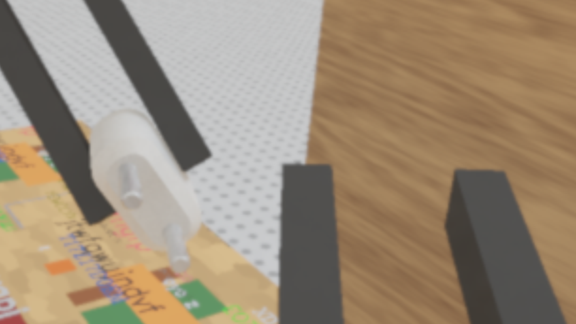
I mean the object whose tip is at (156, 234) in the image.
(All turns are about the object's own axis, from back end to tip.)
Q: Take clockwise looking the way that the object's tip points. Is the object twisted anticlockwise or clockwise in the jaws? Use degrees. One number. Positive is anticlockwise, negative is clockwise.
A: -4
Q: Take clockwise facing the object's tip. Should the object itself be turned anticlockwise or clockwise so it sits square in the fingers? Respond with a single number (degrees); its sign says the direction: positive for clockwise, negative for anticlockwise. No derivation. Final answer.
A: 4
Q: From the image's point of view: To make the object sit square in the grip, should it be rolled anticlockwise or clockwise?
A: Clockwise
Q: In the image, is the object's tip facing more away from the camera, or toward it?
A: Toward
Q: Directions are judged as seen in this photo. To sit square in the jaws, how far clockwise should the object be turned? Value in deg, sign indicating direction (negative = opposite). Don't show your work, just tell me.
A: 4
